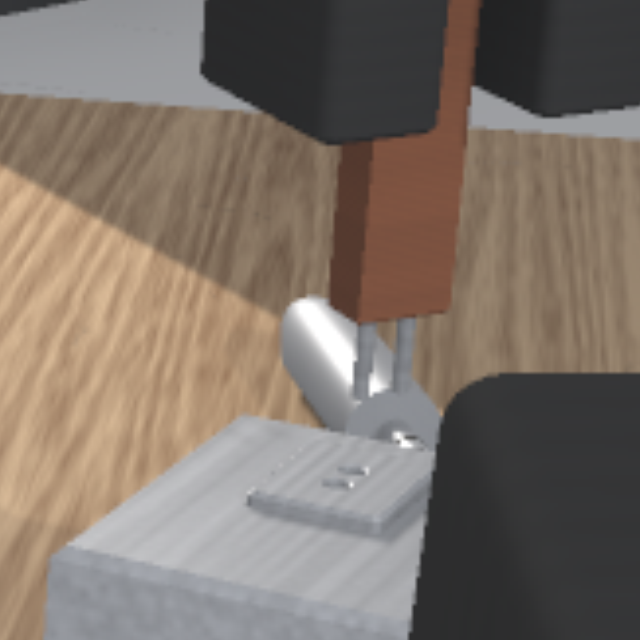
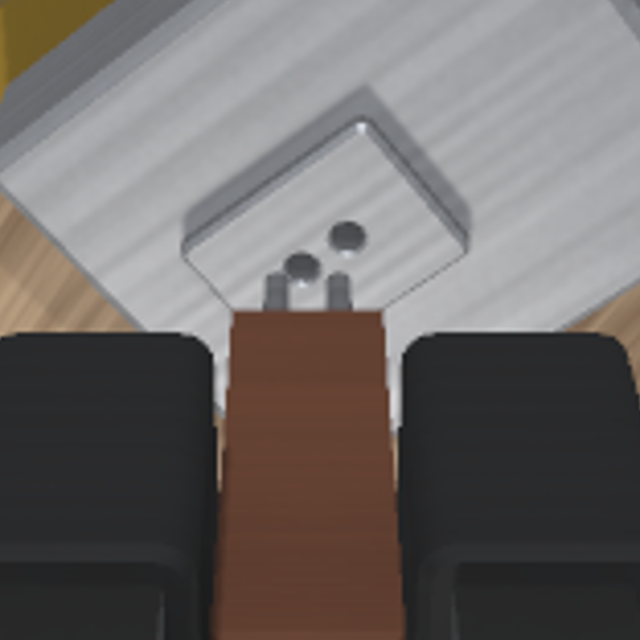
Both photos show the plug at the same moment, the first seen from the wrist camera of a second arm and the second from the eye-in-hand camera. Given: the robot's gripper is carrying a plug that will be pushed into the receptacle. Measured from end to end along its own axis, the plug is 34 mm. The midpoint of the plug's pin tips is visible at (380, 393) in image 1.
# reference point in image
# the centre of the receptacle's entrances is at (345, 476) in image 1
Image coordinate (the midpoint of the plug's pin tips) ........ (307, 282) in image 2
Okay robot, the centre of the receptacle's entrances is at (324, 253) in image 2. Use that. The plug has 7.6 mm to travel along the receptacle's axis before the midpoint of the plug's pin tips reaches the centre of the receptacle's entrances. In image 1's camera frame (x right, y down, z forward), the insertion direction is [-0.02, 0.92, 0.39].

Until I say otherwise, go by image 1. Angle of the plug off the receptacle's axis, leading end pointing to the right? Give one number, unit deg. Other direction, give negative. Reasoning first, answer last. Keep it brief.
Leading end at (380, 393)
10 mm back along its center line: (391, 270)
If it were straight, that would be at (393, 268)
The difference has a component of 1.4 px to the left
At about 13.49 px/mm, that's 1.4 / 13.49 = 0.1 mm
Its back end leans asin(0.1 / 10) = 1° that way, so its leading end points to the right
Answer: 1

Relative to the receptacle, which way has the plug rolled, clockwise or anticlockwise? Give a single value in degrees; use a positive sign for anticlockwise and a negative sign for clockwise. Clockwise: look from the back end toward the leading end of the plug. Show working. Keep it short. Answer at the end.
Across its leading end, its midline runs from (353, 398) to (407, 389)
Matched to the receptacle, that would run from (369, 403) to (391, 383)
So it's rolled about 39° clockwise
Answer: -39

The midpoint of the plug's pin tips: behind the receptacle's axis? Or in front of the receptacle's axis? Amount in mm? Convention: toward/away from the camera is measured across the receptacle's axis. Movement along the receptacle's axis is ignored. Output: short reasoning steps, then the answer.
Image 1: leading end at (380, 393), receptacle at (345, 476)
Image 2: leading end at (307, 282), receptacle at (324, 253)
Let g be the gap along the axis, d the offset away from image 1's camera, and s the offset to the right in image 1
s ≈ 2.0 mm
In image 1 it looks 6.6 mm out along the axis: 0.94 g + 0.34 d = 6.6
In image 2 it looks 1.7 mm out along the axis: 0.5 g + 0.75 d - 0.45 s = 1.7
Solving: g = 7.6 mm, d = -1.6 mm
Answer: 1.6 mm in front

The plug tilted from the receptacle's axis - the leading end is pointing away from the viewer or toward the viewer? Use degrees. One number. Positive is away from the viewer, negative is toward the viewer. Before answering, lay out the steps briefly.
If it were straight, the plug would be seen about 71° from end-on
It's seen about 69° from end-on
Its back end leans 71 - 69 = 2° toward the viewer, so its leading end points away from the viewer
Answer: 2
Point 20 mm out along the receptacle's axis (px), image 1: (370, 230)
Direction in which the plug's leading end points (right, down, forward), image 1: [0.00, 0.90, 0.43]
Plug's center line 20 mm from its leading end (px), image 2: (307, 484)
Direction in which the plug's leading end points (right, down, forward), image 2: [0.00, -0.56, 0.83]
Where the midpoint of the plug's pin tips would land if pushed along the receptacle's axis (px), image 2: (311, 217)
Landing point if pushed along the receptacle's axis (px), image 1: (370, 486)
